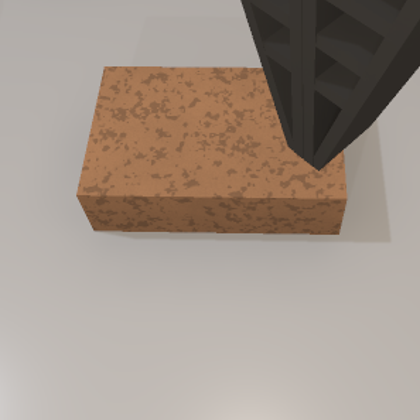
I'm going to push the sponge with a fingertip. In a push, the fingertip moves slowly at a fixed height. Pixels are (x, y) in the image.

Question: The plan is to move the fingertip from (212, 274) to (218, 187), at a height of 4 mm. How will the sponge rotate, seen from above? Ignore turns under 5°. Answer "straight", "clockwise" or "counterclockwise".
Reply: straight
